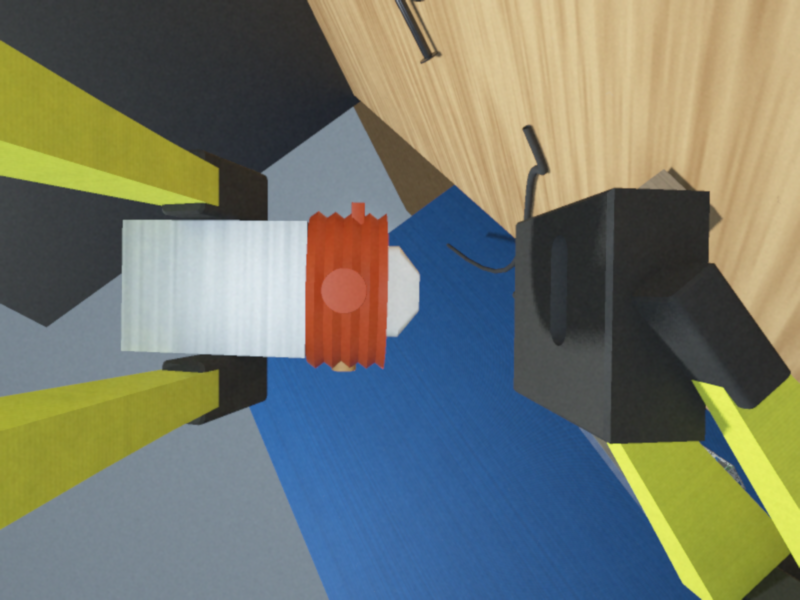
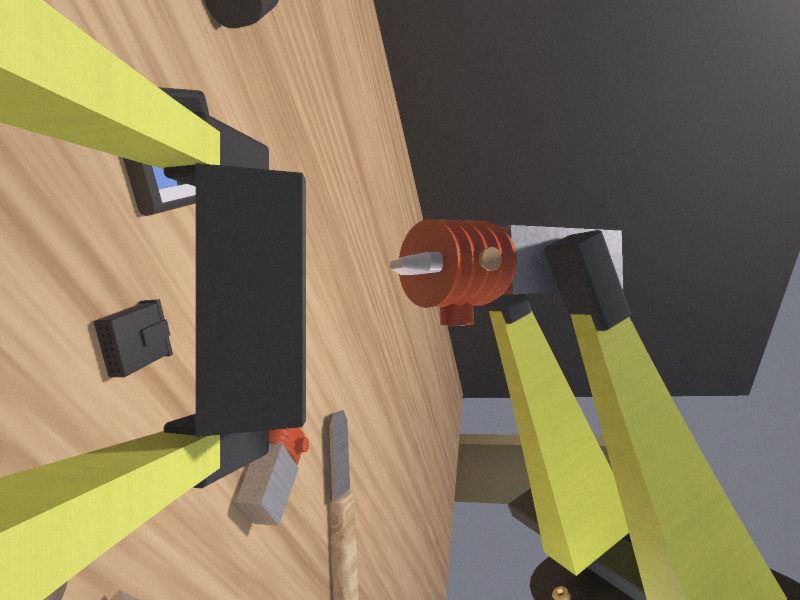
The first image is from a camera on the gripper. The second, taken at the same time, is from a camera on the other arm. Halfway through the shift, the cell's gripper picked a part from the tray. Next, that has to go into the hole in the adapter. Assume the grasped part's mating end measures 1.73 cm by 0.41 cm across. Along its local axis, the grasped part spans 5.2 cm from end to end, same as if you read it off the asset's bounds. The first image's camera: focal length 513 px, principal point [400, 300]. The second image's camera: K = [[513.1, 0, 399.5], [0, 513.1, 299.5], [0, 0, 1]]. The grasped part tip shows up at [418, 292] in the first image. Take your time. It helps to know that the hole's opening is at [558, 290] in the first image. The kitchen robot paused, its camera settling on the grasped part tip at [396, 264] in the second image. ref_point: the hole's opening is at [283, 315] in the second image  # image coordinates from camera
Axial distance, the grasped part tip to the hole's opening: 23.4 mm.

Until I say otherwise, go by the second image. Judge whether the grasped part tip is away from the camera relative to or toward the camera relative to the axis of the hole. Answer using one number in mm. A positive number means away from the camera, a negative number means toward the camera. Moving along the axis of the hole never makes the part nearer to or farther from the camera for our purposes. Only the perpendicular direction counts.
0
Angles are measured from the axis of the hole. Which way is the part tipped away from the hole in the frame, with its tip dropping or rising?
dropping
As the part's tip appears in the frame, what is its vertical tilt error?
Tip tilted down
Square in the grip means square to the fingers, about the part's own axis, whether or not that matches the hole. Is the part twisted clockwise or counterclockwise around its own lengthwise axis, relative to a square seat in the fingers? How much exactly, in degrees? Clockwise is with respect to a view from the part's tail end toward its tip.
0°
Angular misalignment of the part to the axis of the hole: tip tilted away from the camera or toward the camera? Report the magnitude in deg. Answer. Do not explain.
Toward, 1°
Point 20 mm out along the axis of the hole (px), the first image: [448, 289]
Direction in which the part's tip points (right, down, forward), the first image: [0.99, 0.02, 0.10]
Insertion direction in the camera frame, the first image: [0.99, 0.01, 0.13]
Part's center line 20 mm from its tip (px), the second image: [478, 263]
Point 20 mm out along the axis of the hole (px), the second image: [380, 314]
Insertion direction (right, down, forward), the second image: [-0.93, 0.00, -0.37]
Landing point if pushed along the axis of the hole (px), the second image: [284, 261]
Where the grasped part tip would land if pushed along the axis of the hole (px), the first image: [534, 293]
